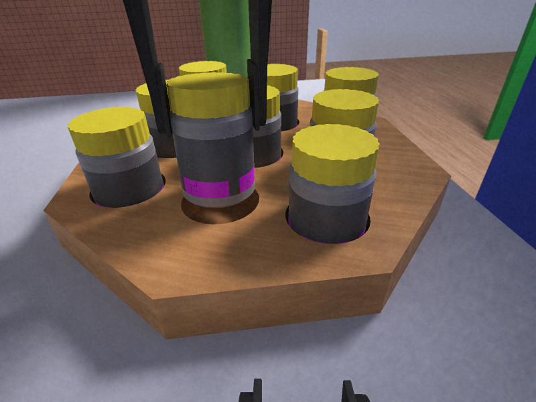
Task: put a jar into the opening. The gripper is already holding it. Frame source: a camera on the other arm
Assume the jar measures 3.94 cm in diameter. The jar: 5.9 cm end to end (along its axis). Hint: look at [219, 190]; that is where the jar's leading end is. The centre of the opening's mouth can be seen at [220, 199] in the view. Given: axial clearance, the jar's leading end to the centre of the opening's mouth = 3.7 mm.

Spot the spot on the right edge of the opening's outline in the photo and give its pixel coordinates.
[258, 195]

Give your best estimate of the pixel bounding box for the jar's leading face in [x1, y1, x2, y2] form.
[187, 176, 251, 207]

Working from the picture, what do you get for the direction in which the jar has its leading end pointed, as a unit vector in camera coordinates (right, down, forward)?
[0.01, 0.85, 0.53]

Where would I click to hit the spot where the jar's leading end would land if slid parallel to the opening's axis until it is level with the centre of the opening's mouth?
[220, 196]

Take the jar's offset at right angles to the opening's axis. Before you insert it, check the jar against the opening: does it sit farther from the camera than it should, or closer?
Farther

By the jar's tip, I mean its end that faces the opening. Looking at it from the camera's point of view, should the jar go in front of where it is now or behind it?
front

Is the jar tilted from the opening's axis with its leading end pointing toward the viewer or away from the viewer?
Toward

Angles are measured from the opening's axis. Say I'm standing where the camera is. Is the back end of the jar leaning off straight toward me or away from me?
Away

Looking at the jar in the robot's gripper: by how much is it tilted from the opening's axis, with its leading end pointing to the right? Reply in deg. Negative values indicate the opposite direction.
-1
